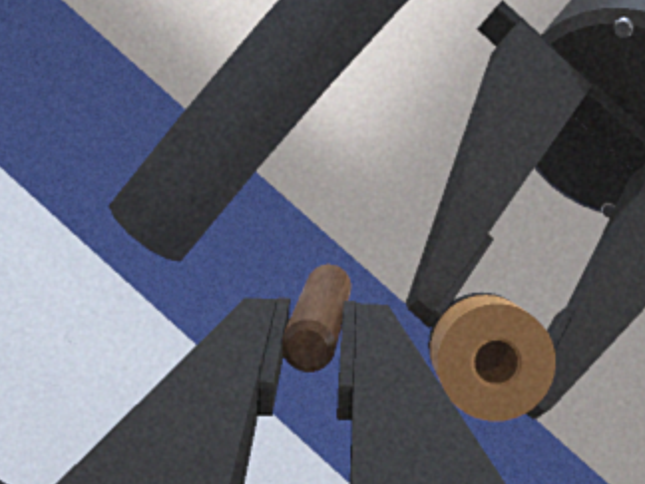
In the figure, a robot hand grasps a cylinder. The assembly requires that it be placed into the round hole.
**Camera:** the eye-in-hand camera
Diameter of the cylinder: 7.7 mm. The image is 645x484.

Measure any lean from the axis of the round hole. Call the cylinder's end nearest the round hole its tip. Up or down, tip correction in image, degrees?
Down 9°

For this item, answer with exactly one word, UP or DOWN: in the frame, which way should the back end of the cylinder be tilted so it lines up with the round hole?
UP

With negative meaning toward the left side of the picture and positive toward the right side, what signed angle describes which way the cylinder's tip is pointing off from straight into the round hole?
+3°

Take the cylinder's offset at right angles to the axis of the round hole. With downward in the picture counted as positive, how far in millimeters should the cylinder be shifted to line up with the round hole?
+14.7 mm

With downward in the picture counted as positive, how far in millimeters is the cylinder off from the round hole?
-14.7 mm

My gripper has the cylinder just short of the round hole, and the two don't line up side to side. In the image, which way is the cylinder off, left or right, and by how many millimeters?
Left, 30.1 mm

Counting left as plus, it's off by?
30.1 mm
